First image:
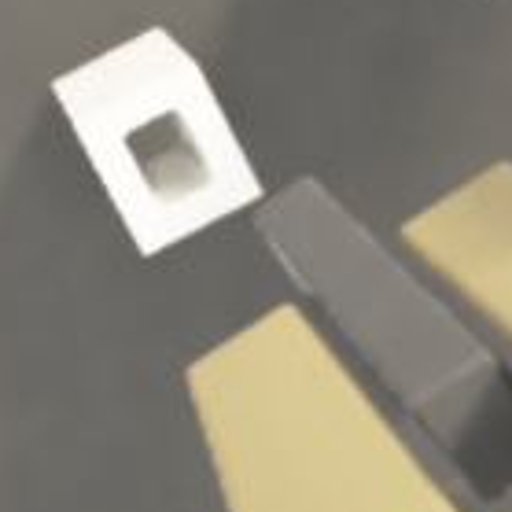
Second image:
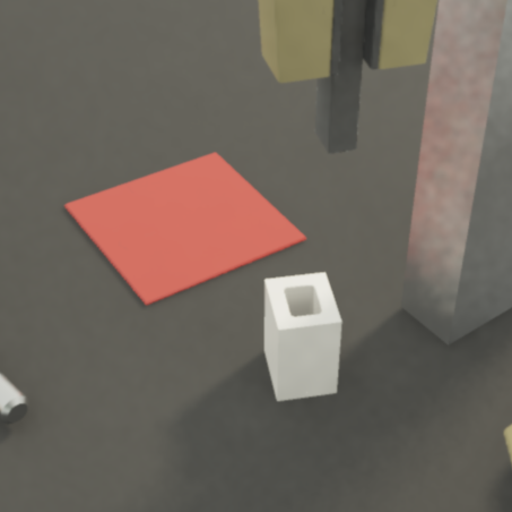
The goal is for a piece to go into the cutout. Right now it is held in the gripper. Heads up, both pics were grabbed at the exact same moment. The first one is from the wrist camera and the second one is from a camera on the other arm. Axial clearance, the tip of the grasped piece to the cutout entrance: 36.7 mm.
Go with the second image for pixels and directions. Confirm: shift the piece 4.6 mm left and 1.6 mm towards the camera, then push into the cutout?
No. Turn the piece 7° clockwise, as seen from its back end. Then make that move, and push it straight in.
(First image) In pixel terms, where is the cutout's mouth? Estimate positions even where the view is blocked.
(168, 158)
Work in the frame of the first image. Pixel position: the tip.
(305, 232)
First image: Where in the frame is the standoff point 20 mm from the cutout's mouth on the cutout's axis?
(208, 211)
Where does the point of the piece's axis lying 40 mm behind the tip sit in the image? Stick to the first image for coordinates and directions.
(481, 428)
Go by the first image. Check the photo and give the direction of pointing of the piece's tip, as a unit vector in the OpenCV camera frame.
[0.01, -0.19, 0.98]
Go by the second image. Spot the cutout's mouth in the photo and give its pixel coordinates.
(302, 300)
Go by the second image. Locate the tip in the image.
(335, 141)
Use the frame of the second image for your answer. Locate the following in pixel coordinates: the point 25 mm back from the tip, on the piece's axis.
(342, 9)
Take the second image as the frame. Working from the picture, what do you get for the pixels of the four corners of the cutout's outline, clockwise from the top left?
(282, 287), (313, 284), (323, 313), (291, 317)
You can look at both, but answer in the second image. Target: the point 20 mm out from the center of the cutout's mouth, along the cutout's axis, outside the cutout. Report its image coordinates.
(305, 220)
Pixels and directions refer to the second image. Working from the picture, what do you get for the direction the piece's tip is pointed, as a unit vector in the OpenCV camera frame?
[-0.05, 0.76, 0.65]
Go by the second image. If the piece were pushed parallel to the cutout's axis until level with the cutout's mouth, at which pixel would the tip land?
(326, 296)
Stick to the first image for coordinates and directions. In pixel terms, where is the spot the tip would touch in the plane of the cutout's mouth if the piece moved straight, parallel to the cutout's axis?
(212, 131)
